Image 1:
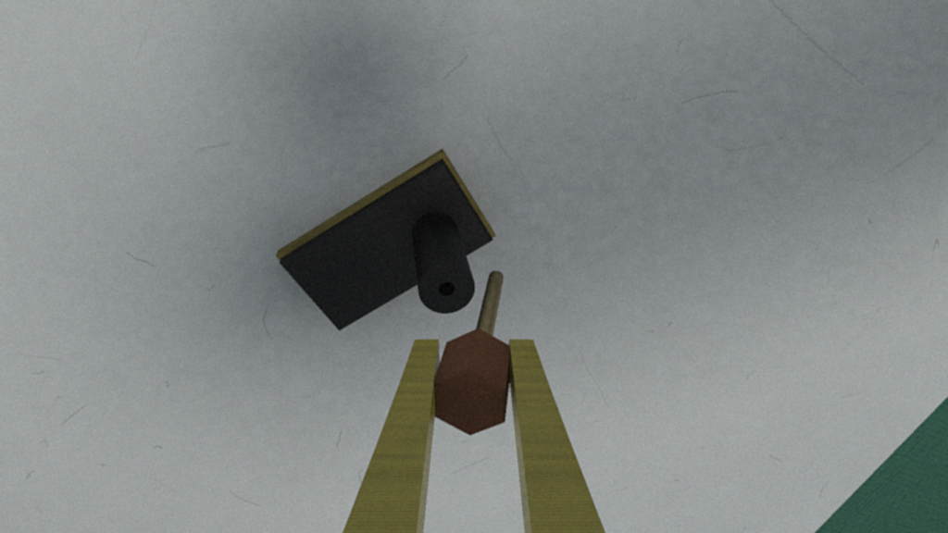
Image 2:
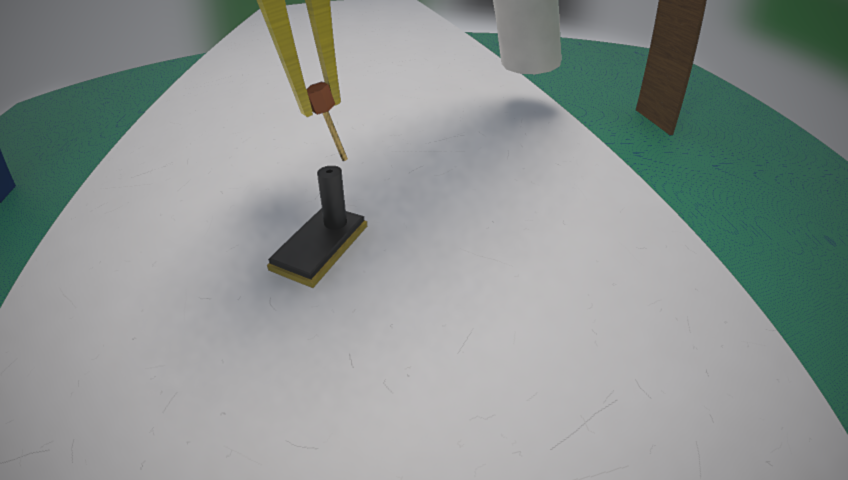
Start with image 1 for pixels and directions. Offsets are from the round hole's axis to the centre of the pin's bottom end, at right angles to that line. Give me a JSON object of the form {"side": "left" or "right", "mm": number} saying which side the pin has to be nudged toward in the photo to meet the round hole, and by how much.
{"side": "left", "mm": 15}
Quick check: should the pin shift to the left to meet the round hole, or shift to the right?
It should shift to the left.
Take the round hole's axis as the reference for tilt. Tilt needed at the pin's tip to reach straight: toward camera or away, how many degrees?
Toward, 5.8°
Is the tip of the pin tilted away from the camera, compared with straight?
Yes
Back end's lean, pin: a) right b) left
b
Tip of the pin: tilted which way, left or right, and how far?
14.7° to the right
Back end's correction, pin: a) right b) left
a
